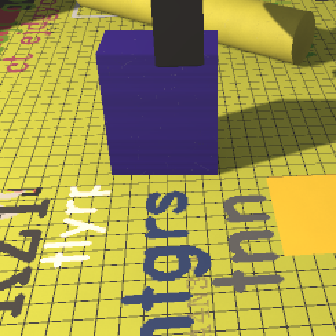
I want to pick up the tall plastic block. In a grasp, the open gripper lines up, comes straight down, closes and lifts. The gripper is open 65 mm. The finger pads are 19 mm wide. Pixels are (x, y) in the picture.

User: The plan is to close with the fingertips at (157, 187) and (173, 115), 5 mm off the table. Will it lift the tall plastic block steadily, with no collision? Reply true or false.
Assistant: true
